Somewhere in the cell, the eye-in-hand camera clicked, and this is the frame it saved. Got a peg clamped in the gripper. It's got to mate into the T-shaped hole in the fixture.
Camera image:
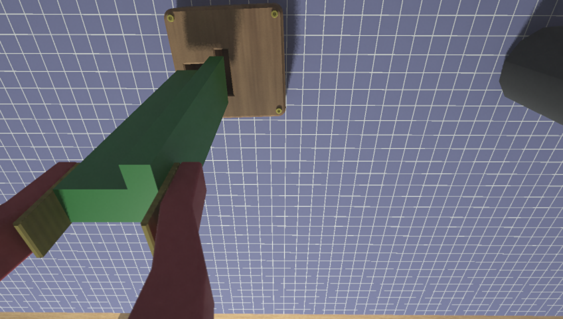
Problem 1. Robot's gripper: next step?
Swing the peg's back end 3.0° up in the image, pivoting on its leading end. Turn it 2.1° counterclockwise, as seen from its back end. Move the peg 1 mm right and 1 mm up in the image. Then guide it straight in.
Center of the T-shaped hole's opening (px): [208, 73]
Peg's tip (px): [202, 80]
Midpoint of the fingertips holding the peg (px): [134, 177]
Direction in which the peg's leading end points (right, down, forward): [0.00, -0.55, 0.84]
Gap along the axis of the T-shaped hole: 15 mm
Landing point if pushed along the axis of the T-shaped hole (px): [207, 74]
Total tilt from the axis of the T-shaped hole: 3.1°
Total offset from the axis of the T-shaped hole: 1 mm
